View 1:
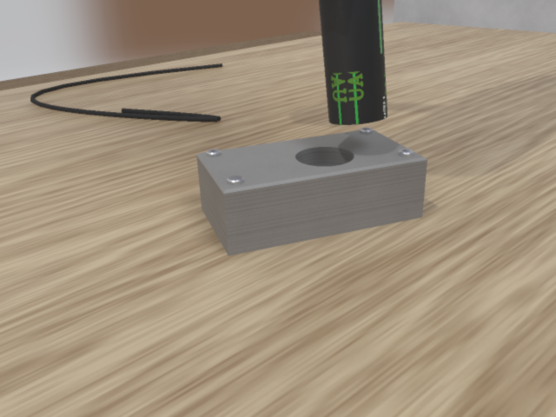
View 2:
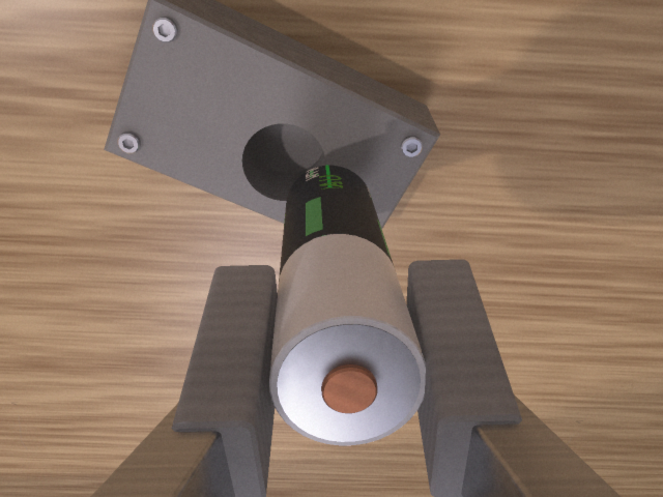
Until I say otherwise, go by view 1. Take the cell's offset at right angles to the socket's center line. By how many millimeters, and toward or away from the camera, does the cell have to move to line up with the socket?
5.3 mm toward the camera.
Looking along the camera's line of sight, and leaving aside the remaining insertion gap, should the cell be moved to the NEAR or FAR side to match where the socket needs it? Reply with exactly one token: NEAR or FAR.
NEAR
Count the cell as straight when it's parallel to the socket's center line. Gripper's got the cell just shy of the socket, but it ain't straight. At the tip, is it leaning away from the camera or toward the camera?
Toward
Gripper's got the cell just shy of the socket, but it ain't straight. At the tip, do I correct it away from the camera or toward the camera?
Away
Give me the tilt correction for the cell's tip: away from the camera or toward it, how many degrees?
Away from the camera, 6°
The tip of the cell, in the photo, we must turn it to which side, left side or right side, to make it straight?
left
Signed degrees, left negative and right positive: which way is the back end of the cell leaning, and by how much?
-5°
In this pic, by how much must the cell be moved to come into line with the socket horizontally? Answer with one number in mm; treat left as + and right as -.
+11.8 mm
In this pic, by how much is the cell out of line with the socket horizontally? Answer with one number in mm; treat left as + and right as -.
-11.8 mm
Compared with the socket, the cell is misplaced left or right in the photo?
Right
